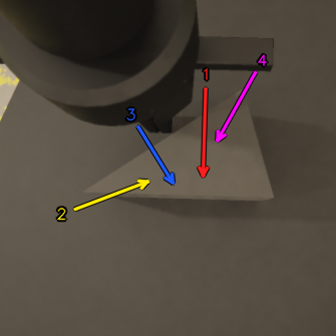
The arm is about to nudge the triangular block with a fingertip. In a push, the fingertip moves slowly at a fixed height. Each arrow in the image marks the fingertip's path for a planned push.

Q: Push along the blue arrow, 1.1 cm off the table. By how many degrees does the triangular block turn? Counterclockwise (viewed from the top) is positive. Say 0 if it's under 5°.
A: 35
